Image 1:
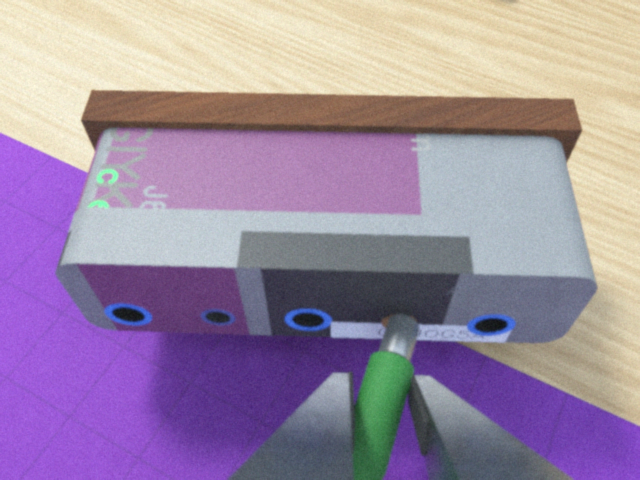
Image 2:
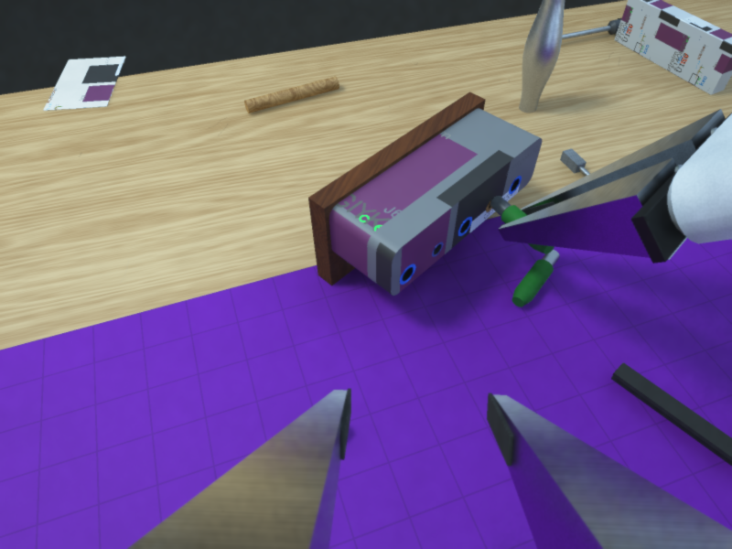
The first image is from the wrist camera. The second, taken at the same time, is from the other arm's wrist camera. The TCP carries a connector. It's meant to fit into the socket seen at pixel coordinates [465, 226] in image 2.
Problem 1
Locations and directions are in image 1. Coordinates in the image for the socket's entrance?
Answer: [308, 320]
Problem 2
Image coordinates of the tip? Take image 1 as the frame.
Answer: [405, 320]
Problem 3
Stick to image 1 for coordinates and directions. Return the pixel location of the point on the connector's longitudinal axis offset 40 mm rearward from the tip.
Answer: [363, 457]
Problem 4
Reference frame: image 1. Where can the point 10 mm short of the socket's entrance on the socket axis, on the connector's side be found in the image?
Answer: [306, 352]
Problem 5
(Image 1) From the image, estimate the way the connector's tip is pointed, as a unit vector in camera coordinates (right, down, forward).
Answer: [0.33, -0.74, 0.58]
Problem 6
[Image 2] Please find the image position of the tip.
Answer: [494, 200]
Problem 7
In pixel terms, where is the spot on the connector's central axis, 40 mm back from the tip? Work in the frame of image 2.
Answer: [538, 239]
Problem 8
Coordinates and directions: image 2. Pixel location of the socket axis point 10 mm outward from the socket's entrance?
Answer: [478, 234]
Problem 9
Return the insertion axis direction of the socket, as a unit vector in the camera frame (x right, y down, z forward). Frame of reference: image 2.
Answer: [-0.71, -0.53, 0.46]
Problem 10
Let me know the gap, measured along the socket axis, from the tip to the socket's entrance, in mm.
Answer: 1 mm
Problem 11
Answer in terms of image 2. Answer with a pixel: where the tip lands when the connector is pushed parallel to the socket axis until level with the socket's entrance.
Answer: [493, 199]
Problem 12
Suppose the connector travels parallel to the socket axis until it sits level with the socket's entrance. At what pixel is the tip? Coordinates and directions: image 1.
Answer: [404, 317]
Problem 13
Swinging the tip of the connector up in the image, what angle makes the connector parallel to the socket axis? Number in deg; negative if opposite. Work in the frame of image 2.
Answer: -9.8
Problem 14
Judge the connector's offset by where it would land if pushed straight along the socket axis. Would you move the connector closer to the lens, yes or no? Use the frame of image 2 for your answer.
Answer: Yes
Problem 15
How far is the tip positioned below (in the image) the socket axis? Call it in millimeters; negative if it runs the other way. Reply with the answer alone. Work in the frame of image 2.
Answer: -22
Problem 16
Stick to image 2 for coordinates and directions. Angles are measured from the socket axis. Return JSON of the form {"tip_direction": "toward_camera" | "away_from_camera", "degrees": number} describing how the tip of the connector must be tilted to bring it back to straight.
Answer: {"tip_direction": "toward_camera", "degrees": 14.2}
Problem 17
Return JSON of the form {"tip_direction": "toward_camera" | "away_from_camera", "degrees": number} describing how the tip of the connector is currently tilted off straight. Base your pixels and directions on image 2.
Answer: {"tip_direction": "away_from_camera", "degrees": 14.2}
